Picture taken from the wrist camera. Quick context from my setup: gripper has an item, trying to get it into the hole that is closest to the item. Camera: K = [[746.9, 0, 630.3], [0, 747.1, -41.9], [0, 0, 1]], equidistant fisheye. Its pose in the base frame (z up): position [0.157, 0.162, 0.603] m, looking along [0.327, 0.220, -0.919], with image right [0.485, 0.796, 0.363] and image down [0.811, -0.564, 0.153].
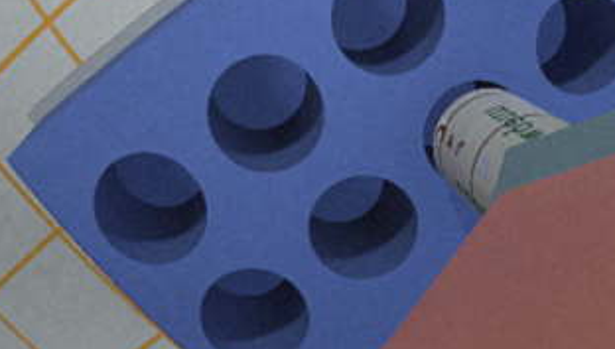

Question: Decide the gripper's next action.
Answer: It's lined up and straight, so guide it straight in.
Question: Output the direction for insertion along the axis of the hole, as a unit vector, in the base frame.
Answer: [0.00, -0.20, -0.98]
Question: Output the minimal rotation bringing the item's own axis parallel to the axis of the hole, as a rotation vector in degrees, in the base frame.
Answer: [0, 0, 0]
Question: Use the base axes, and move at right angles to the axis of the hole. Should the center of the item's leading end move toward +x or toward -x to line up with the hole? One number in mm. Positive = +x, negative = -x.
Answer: -0.2
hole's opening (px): [476, 134]
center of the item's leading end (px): [486, 142]
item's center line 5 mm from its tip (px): [495, 150]
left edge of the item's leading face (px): [432, 149]
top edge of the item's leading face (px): [484, 88]
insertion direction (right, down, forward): [-0.51, -0.04, 0.86]
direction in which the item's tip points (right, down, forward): [-0.51, -0.04, 0.86]
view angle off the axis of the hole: 24°
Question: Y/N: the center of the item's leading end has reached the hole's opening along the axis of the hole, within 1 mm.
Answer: no
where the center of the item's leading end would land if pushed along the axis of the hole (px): [476, 135]
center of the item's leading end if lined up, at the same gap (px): [486, 141]
